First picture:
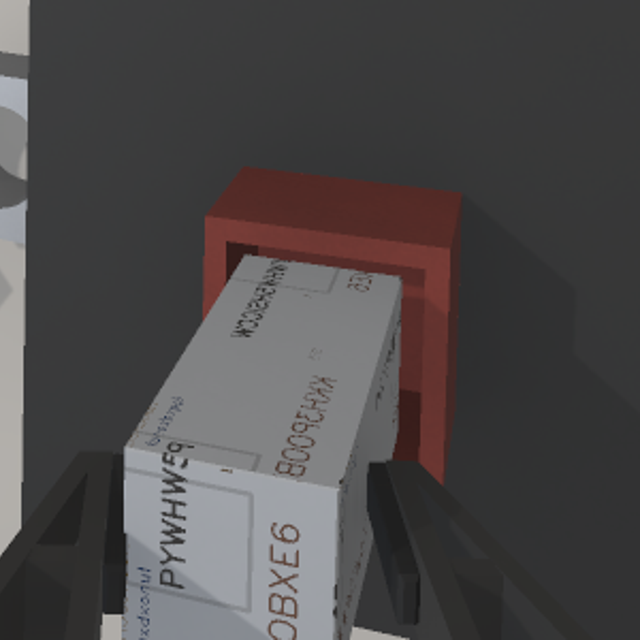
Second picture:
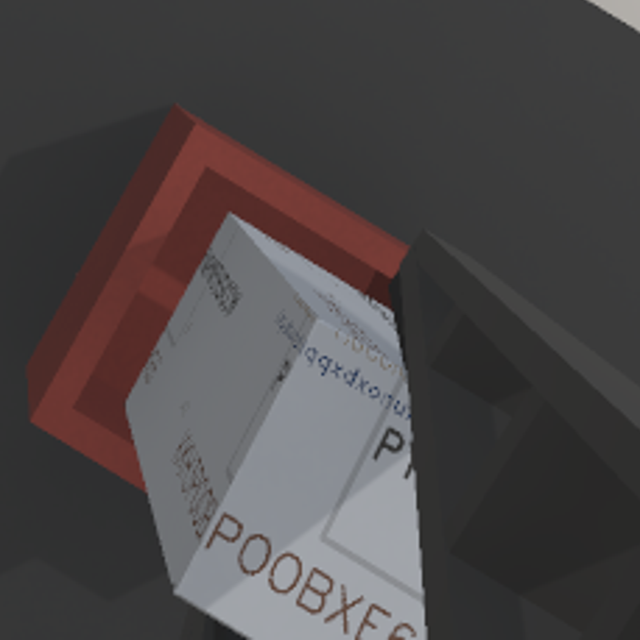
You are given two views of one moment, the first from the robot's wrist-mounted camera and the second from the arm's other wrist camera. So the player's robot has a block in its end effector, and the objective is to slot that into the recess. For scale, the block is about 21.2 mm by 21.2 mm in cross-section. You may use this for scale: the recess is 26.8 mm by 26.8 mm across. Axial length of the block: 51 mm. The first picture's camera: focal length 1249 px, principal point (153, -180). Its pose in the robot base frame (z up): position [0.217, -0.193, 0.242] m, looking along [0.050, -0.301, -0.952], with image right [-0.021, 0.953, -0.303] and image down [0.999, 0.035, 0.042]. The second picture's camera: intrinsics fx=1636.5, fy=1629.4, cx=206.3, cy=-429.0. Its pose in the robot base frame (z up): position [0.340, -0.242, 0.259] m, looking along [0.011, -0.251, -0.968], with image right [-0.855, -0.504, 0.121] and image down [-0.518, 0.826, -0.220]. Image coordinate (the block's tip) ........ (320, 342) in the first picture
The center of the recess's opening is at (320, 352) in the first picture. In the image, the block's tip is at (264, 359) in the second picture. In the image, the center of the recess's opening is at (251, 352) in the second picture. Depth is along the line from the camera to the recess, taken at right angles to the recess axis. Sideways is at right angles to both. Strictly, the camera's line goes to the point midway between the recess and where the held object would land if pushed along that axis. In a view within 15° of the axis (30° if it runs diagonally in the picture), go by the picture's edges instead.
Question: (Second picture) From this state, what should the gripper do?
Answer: It's lined up and straight, so push it straight in.
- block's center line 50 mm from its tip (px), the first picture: (228, 571)
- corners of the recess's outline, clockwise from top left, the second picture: (206, 165), (424, 298), (299, 546), (72, 408)
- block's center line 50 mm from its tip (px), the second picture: (369, 525)
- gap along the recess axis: 0.2 mm
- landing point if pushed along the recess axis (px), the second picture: (264, 359)
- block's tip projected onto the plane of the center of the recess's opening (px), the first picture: (320, 341)
